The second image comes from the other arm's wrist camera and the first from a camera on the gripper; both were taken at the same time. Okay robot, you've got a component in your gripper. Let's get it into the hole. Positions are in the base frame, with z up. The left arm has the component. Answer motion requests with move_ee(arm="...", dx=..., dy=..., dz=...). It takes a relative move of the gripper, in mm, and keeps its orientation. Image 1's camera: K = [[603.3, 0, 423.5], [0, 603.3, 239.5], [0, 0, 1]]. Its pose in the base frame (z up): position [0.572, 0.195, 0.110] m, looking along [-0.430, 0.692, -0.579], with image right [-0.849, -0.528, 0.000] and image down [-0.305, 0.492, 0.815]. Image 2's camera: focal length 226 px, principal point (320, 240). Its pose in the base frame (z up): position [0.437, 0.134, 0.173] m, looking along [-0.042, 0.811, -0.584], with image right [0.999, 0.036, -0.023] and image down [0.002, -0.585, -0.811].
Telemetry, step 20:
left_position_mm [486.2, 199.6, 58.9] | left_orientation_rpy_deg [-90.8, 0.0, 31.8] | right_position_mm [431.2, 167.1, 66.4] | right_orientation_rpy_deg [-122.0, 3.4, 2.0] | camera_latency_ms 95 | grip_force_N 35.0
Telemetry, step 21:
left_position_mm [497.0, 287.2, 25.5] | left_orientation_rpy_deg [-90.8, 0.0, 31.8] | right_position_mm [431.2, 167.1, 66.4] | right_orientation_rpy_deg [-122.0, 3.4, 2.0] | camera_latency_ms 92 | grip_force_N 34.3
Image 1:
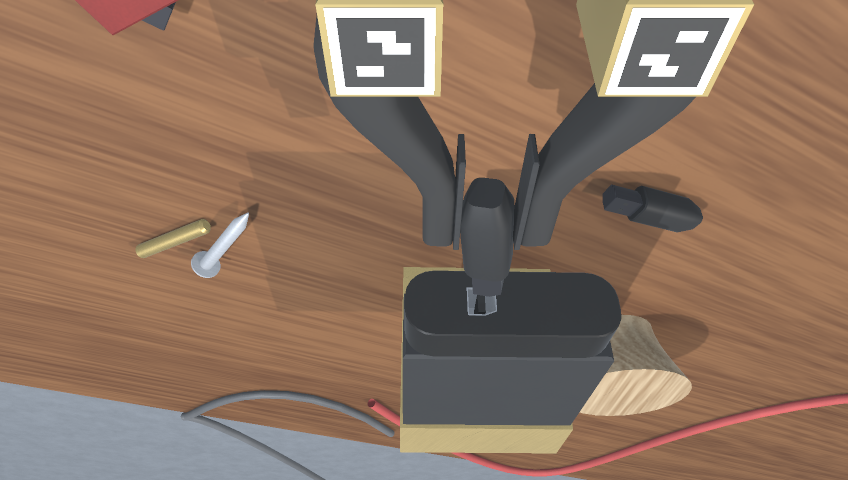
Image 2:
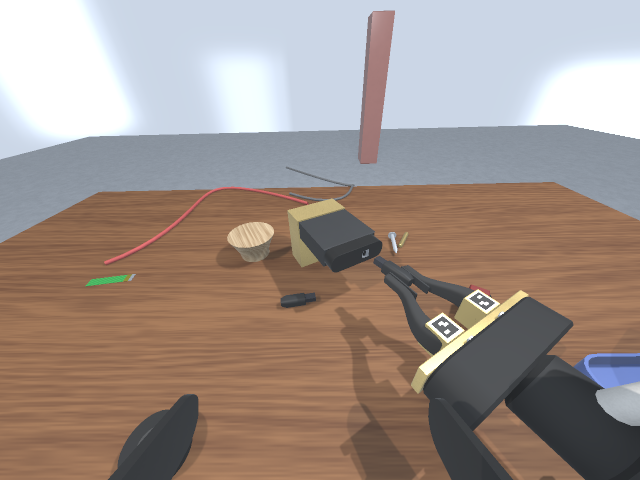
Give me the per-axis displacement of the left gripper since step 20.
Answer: [10.8, 87.6, -33.4]
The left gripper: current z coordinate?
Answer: 25.5
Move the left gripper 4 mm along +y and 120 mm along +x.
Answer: move_ee(arm="left", dx=120.0, dy=4.0, dz=0.0)
